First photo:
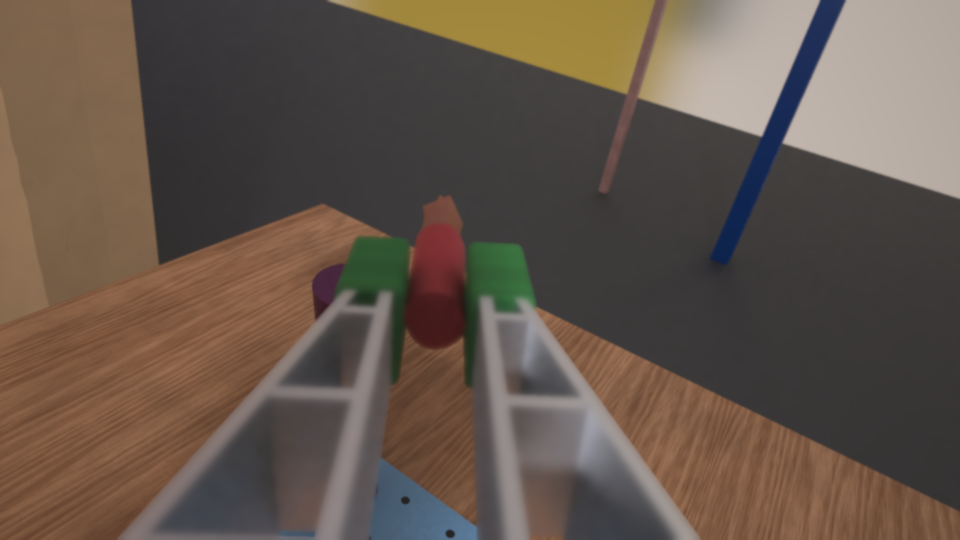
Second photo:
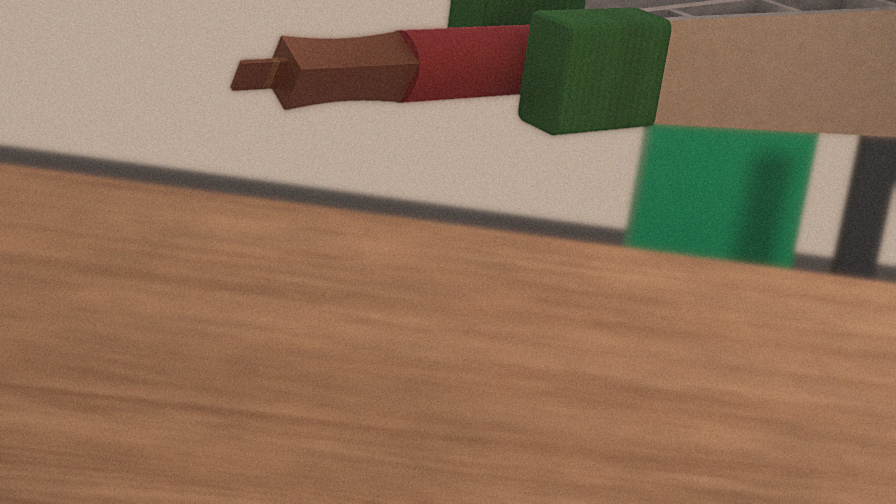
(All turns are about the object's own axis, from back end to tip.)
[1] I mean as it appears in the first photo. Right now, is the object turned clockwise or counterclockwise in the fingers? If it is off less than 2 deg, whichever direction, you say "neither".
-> Counterclockwise
